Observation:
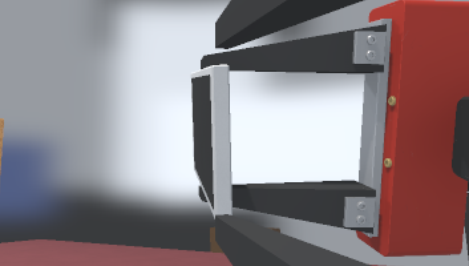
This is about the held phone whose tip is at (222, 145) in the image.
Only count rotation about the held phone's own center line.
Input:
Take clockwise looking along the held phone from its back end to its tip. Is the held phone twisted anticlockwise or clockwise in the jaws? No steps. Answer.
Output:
clockwise
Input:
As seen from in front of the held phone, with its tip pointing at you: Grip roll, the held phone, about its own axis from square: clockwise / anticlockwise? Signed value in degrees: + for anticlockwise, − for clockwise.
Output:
+3
